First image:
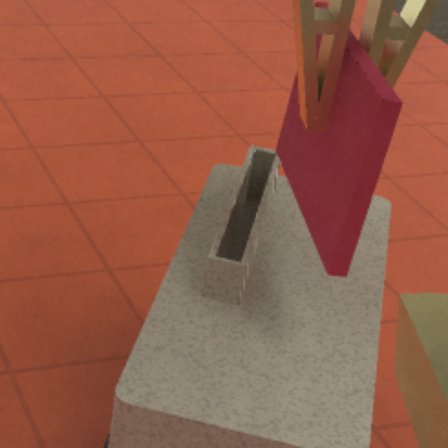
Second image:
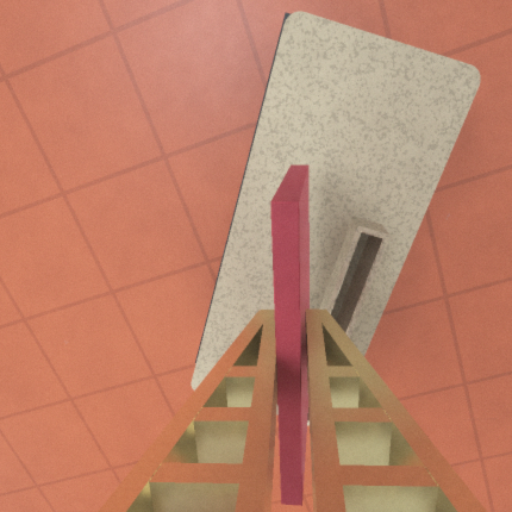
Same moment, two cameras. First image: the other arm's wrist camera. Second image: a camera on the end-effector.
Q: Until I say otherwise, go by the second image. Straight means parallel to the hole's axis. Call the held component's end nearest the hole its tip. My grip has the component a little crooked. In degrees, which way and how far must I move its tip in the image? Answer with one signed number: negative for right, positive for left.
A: 4°
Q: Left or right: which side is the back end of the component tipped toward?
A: Left
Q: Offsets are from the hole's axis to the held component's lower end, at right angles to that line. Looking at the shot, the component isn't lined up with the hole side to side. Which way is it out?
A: Left
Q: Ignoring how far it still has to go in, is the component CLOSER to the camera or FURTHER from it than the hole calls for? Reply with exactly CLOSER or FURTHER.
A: CLOSER
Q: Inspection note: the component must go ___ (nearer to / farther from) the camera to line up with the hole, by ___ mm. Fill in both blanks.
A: Farther from, 23.3 mm
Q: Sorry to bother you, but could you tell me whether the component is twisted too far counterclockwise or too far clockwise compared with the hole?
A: Counterclockwise
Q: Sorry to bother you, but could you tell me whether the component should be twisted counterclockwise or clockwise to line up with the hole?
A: Clockwise
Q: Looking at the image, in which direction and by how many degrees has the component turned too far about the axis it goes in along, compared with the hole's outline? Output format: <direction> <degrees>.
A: counterclockwise 18
